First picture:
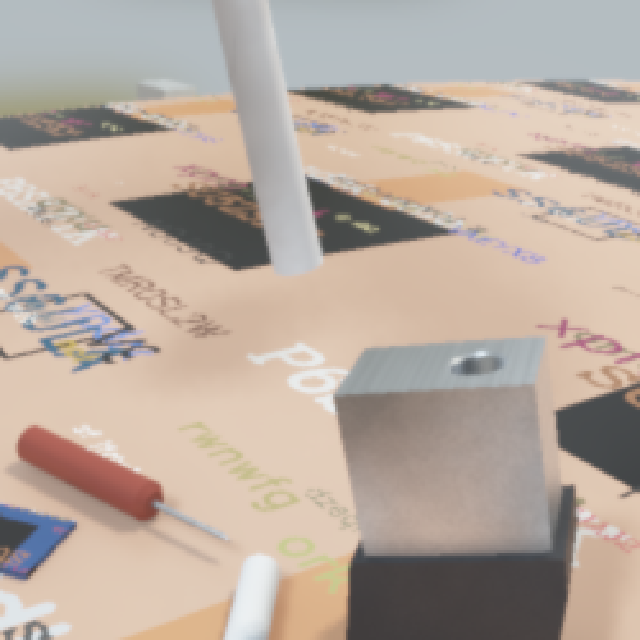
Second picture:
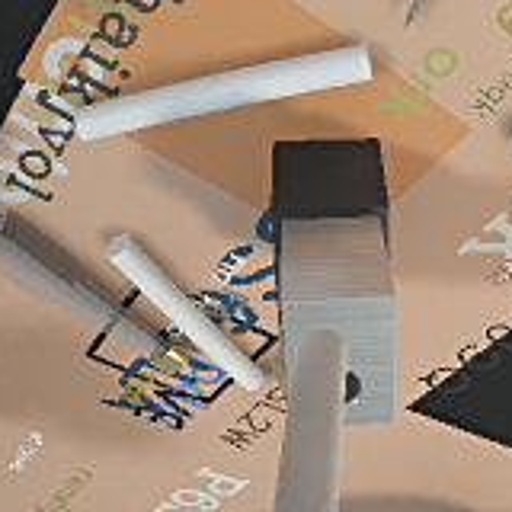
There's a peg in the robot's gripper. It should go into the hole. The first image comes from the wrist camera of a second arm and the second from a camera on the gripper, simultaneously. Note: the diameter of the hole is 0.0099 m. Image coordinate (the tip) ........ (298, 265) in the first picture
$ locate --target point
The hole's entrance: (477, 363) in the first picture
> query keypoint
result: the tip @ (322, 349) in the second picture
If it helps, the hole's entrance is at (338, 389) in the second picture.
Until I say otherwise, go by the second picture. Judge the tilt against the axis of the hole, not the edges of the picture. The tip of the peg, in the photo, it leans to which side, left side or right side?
right

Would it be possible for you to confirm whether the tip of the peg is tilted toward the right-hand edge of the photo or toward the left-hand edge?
It is tilted toward the right-hand edge.

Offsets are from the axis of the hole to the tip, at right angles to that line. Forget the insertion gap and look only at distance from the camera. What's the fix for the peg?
Move it away from the camera.

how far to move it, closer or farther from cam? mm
farther, 28 mm
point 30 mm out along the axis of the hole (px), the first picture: (455, 197)
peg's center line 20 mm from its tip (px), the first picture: (273, 156)
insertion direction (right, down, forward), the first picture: [0.14, 0.90, 0.41]
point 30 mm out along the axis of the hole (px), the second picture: (350, 496)
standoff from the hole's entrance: 22 mm
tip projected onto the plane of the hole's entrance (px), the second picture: (317, 279)
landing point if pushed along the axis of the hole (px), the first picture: (320, 380)
